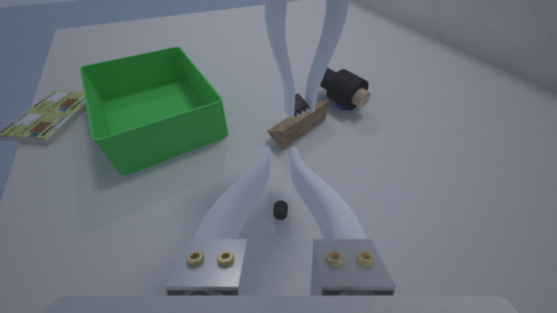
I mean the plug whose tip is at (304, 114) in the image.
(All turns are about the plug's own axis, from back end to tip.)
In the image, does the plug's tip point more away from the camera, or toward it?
toward
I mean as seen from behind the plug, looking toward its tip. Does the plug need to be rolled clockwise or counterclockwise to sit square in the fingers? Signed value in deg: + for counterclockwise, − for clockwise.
18
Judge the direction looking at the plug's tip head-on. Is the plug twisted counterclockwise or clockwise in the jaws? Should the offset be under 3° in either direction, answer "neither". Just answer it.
counterclockwise
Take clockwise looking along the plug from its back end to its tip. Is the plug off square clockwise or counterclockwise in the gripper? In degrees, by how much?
18° clockwise
